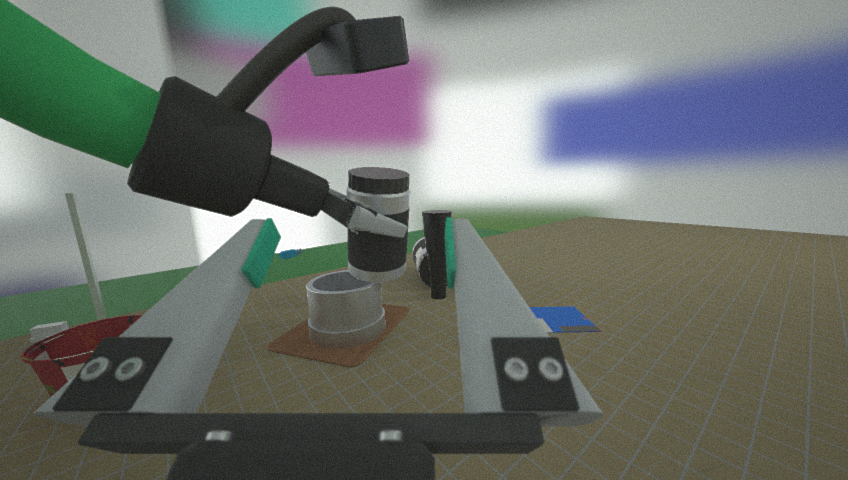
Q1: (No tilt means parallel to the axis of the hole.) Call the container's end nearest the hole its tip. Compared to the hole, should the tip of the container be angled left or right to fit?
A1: Right.

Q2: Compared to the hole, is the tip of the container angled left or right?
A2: Left.

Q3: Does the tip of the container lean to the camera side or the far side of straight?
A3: It leans to the far side, by 12°.

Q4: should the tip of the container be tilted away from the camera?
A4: no

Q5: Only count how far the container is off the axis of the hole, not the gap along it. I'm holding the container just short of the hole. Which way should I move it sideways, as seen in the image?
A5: Left.

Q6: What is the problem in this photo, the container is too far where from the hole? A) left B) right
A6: B
